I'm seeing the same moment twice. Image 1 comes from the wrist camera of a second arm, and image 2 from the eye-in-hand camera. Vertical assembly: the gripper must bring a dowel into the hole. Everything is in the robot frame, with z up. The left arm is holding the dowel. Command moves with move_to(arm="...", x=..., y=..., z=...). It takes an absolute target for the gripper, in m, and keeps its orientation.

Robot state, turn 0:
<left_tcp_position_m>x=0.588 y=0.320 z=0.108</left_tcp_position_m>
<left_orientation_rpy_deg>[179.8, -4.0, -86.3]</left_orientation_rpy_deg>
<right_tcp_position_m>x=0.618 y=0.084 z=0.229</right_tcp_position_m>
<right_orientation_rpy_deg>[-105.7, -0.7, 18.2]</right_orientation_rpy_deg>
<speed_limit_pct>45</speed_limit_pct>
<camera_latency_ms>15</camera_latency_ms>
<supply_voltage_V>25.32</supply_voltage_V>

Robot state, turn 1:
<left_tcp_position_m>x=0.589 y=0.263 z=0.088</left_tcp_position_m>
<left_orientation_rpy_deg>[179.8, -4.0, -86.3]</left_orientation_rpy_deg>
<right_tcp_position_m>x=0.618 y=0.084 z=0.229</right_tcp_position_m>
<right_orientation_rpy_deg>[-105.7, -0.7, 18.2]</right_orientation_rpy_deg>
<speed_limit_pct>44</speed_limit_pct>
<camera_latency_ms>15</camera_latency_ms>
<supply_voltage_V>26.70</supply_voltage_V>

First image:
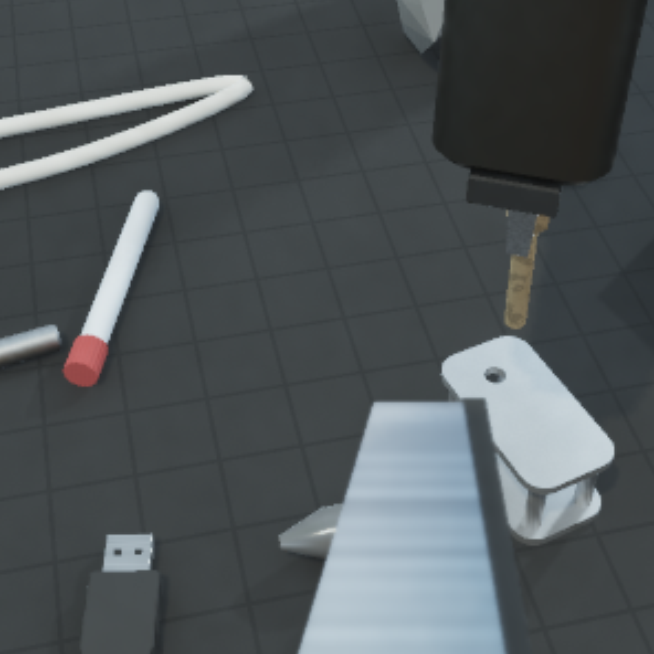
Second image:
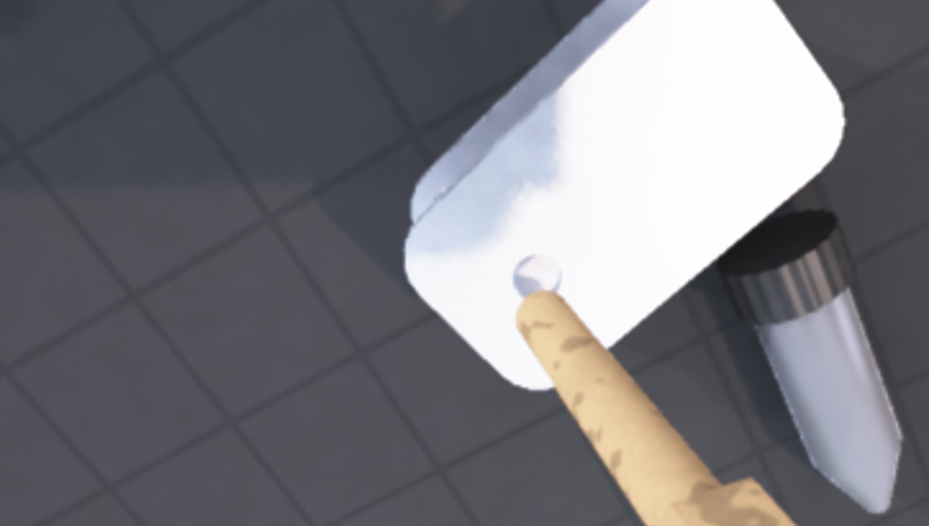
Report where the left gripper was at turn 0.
x=0.588 y=0.320 z=0.108
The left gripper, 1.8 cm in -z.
move_to(arm="left", x=0.589, y=0.263, z=0.070)
